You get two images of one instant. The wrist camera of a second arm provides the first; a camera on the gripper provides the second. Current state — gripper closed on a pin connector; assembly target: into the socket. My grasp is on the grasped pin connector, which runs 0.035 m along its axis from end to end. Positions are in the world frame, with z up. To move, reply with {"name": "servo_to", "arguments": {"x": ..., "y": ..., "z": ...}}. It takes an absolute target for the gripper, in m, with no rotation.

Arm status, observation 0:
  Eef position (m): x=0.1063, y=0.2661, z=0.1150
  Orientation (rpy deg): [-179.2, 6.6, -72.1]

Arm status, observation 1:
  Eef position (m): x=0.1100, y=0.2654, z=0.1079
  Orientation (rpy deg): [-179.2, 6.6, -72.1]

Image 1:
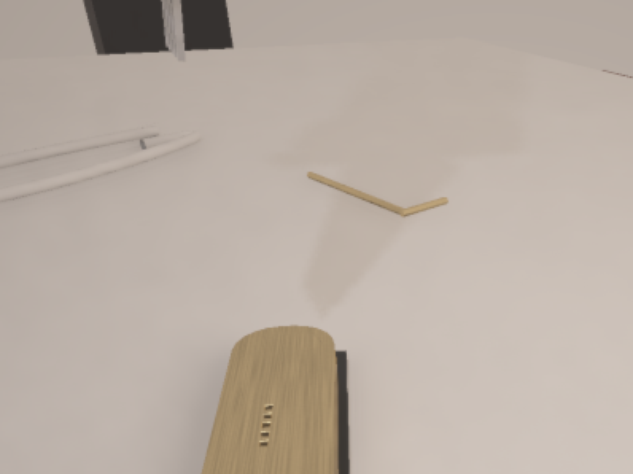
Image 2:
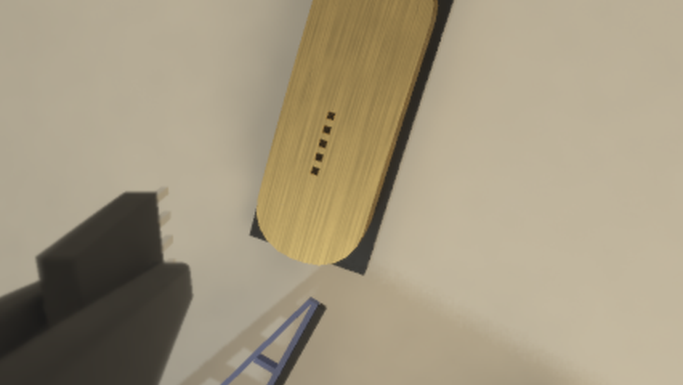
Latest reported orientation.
[-179.2, 6.6, -72.1]

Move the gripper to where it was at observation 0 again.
{"name": "servo_to", "arguments": {"x": 0.1063, "y": 0.2661, "z": 0.1150}}
